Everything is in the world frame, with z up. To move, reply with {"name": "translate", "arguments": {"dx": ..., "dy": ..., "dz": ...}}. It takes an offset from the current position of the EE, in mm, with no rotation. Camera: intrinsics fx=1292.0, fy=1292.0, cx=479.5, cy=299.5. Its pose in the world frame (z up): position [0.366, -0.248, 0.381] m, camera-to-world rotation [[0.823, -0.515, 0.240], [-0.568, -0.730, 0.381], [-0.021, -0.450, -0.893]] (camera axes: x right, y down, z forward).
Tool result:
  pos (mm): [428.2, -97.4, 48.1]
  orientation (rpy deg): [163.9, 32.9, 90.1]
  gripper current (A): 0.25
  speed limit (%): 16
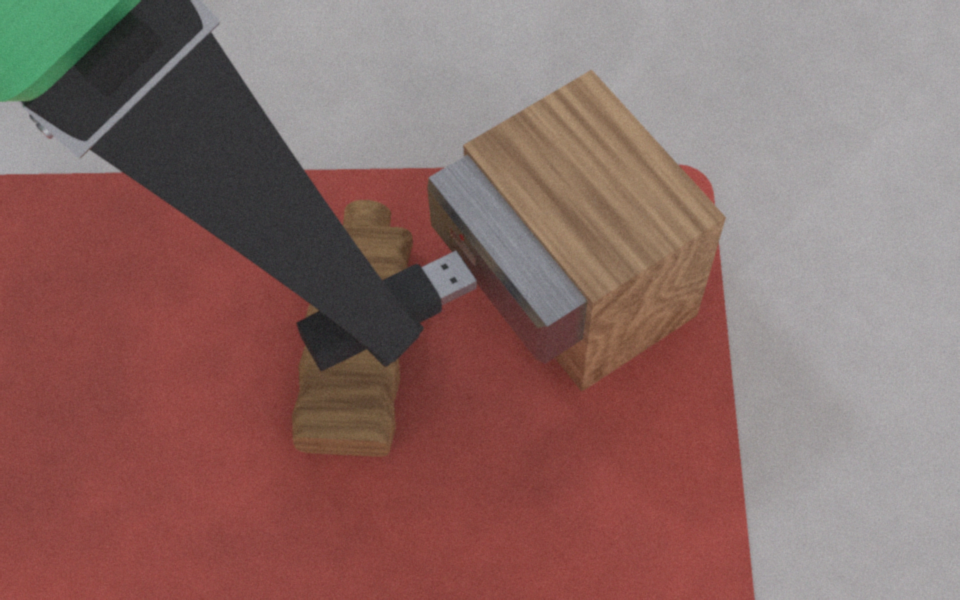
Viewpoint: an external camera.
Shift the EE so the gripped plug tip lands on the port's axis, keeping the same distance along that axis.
{"name": "translate", "arguments": {"dx": 0.0, "dy": 7.3, "dz": -0.6}}
